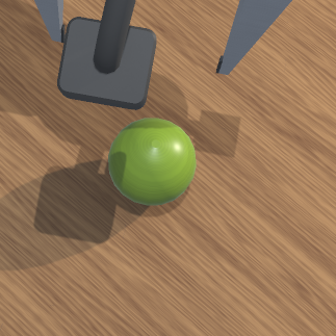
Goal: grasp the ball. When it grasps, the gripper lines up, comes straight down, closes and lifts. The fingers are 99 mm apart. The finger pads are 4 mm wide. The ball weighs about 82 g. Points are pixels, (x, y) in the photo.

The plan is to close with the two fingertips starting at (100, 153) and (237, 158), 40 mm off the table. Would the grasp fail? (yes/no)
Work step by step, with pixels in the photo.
Way in: clear.
The fingers overlap it by 24 mm from their tips.
Width at the pads: 61 mm
Once gripped, the pads press on it about 10° from head-on.
Weight: about 82 g
Center of mass: (152, 161), 2 mm horizontally from the middle of where it's gripped
The pads can hold that.
Answer: no
